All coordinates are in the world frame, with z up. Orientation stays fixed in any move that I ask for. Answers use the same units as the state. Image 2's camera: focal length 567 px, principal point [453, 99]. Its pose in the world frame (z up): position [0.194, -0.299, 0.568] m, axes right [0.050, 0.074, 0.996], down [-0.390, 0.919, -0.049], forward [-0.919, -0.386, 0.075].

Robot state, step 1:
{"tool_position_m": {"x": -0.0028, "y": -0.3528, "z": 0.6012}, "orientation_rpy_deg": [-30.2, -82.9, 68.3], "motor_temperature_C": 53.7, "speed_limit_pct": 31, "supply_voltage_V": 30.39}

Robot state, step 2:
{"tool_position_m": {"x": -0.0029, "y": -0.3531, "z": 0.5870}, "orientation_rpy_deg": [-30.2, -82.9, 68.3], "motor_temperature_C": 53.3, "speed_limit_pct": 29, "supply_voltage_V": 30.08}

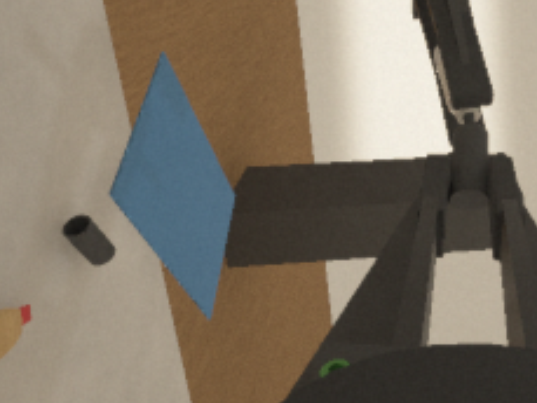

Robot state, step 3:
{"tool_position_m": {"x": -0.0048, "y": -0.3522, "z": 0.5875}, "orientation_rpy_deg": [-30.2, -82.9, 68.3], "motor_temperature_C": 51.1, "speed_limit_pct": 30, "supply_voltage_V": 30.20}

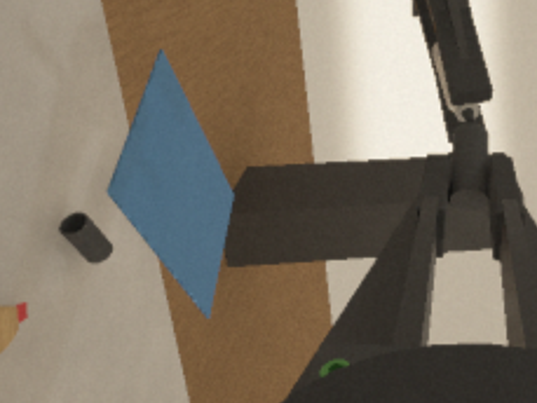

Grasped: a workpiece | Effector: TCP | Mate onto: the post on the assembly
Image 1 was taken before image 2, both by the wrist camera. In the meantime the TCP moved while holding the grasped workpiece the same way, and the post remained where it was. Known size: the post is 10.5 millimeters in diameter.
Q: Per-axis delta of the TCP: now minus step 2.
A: {"x": -0.0019, "y": 0.0009, "z": 0.0005}
